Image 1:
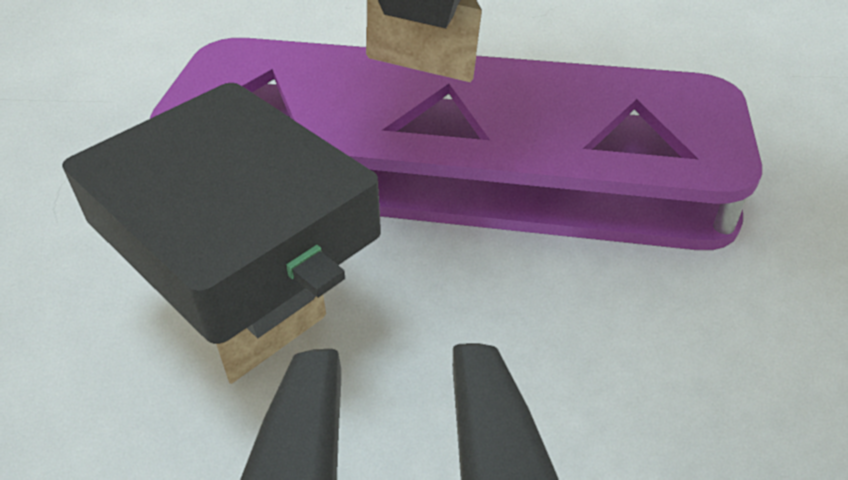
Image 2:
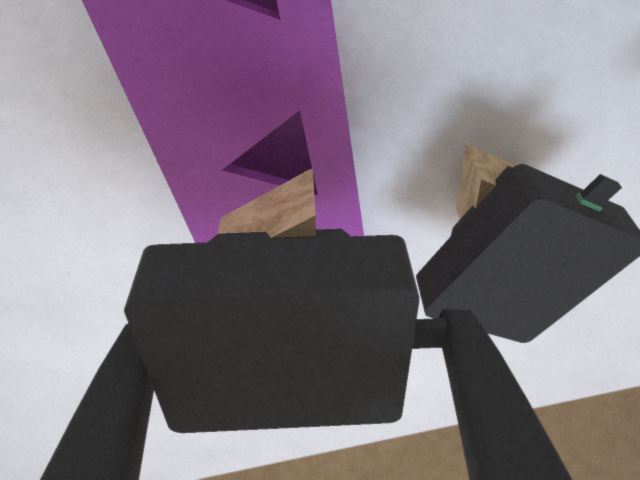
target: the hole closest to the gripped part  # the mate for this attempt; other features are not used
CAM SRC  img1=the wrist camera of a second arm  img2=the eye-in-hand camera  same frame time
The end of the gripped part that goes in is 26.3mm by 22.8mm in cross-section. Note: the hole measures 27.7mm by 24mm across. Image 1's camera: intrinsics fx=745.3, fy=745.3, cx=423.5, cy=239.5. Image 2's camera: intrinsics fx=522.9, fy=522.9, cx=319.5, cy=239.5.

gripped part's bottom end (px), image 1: (428, 55)
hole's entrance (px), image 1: (440, 116)
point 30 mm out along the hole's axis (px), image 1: (440, 8)
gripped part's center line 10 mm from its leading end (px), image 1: (431, 17)
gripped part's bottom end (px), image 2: (283, 213)
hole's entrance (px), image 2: (279, 160)
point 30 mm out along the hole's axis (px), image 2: (279, 239)
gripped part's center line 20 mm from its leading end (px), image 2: (282, 269)
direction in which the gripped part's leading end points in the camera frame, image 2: [-0.04, -0.64, 0.76]
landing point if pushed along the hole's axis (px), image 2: (283, 169)
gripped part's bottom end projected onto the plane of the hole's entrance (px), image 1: (428, 116)
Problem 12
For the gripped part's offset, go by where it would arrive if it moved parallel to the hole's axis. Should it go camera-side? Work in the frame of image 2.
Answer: Yes.
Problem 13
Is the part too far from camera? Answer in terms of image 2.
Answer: Yes
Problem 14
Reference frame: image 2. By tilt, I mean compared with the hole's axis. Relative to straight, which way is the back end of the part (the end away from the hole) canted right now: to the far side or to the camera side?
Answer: Camera side
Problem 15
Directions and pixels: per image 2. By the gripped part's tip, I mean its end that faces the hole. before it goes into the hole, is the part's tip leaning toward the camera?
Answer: no
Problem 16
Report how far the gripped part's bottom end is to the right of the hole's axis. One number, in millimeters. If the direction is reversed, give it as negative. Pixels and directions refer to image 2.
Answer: +1
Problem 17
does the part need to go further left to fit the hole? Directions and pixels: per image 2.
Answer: yes
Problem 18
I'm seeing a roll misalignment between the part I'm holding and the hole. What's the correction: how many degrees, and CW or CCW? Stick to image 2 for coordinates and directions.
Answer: 8.3° CCW
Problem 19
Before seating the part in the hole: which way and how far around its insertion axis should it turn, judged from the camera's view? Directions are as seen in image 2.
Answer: counterclockwise 8.3°
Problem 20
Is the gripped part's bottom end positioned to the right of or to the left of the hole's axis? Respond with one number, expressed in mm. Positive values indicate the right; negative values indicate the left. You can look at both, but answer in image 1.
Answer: -3
